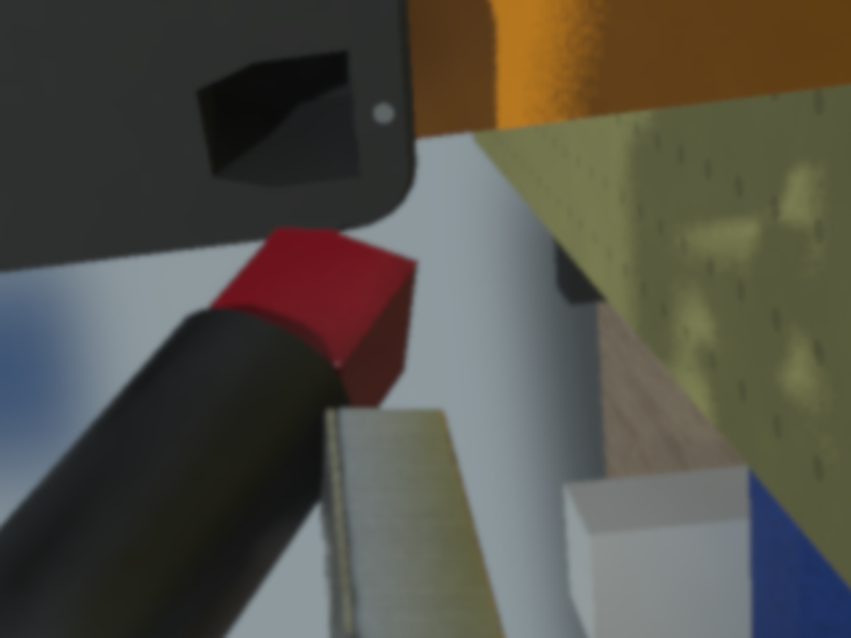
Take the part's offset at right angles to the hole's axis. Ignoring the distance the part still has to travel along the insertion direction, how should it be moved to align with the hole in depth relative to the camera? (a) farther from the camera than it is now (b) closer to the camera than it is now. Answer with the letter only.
b
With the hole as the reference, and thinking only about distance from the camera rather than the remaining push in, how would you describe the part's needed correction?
Closer to the camera
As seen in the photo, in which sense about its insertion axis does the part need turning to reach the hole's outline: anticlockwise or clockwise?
anticlockwise
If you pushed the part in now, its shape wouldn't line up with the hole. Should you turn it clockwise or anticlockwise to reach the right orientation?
Turn it anticlockwise.
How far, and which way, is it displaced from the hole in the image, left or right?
4.9 mm right
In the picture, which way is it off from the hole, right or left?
right
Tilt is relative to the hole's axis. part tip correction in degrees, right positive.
-31
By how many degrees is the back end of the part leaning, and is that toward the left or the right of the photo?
31°, toward the left.
